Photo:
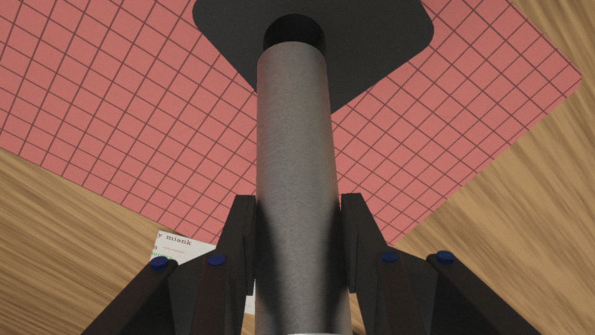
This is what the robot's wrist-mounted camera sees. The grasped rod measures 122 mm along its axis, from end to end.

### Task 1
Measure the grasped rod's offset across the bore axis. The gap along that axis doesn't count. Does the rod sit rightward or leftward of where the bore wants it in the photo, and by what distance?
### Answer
Leftward, 2 mm
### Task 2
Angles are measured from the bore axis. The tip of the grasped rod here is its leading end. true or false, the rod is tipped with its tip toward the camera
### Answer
true
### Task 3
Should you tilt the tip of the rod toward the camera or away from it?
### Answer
away
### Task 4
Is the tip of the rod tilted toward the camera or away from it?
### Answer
toward
